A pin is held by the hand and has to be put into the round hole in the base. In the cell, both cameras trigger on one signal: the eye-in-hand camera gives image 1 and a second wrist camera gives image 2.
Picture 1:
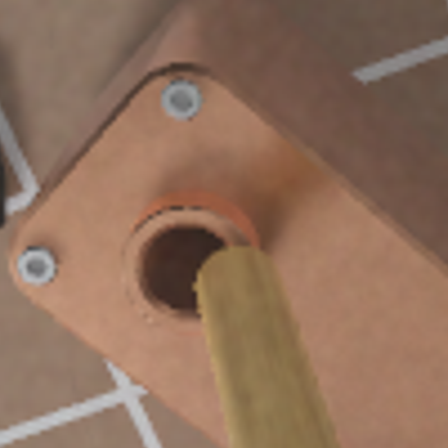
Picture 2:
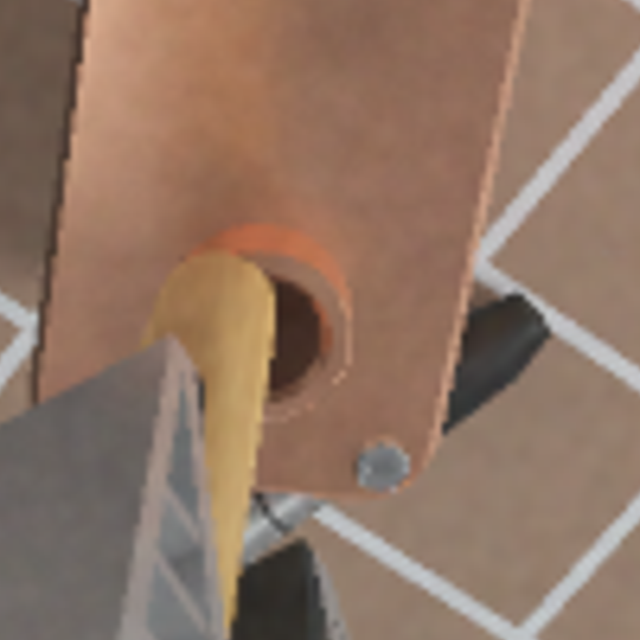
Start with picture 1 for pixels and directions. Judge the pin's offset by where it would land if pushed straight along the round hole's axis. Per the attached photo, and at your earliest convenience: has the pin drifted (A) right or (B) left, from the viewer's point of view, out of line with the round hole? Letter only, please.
A
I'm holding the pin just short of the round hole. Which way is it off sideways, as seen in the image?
Right.
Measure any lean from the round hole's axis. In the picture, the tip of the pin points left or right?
left
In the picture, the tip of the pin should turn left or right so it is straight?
right
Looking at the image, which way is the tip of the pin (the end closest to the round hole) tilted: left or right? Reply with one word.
left
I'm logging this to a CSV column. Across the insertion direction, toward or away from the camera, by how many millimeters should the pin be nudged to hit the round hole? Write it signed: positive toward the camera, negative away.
-2.1
